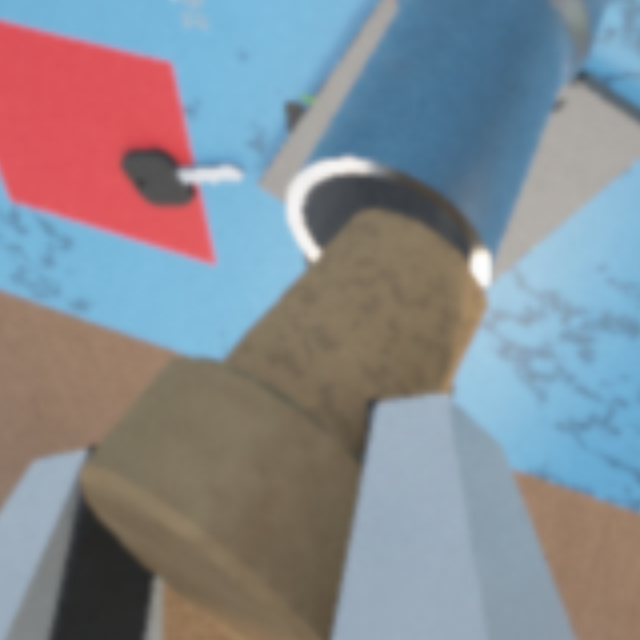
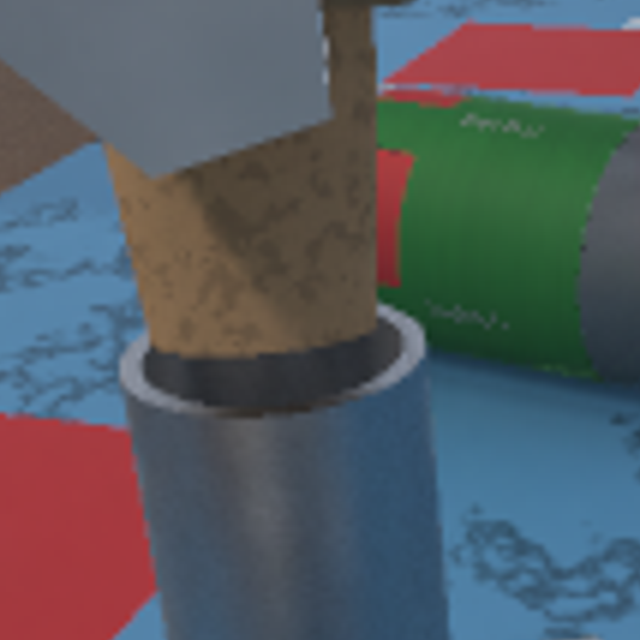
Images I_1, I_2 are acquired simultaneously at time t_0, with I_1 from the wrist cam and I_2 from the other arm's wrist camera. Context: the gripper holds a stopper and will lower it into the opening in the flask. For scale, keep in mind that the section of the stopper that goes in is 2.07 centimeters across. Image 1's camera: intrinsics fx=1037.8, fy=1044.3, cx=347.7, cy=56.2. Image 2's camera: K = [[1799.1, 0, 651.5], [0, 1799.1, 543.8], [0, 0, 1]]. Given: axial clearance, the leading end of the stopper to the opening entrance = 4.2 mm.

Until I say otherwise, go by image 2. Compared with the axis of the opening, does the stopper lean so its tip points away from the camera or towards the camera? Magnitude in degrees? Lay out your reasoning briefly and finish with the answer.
If it were straight, the stopper would be seen about 67° from end-on
It's seen about 80° from end-on
Its back end leans 80 - 67 = 13° away from the camera, so its tip points towards the camera
=> 13° towards
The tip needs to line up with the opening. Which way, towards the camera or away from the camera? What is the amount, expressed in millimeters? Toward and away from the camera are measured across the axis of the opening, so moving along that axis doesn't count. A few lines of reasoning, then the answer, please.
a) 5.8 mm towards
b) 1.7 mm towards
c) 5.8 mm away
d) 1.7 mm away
Image 2: tip at (265, 332), opening at (274, 351)
Image 1: tip at (416, 267), opening at (384, 239)
Let g be the gap along the axis, d the offset away from image 2's camera, and s the offset to the right in image 2
s ≈ -0.5 mm
In image 2 it looks 1.6 mm out along the axis: 0.92 g + 0.39 d = 1.6
In image 1 it looks 4.4 mm across the axis (right is positive): -0.69 d - 0.73 s = 4.4
Solving: g = 4.2 mm, d = -5.8 mm
=> c
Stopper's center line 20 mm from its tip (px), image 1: (311, 421)
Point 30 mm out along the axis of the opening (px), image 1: (269, 476)
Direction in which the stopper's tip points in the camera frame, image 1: [0.55, -0.63, 0.55]
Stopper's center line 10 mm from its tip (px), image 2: (250, 201)
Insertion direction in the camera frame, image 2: [0.01, 0.87, 0.50]
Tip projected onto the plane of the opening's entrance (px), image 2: (272, 381)
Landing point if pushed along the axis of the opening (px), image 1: (429, 238)
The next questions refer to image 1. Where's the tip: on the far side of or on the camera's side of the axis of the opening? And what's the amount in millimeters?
3.9 mm to the camera's side
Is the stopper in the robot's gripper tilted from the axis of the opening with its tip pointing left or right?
Right
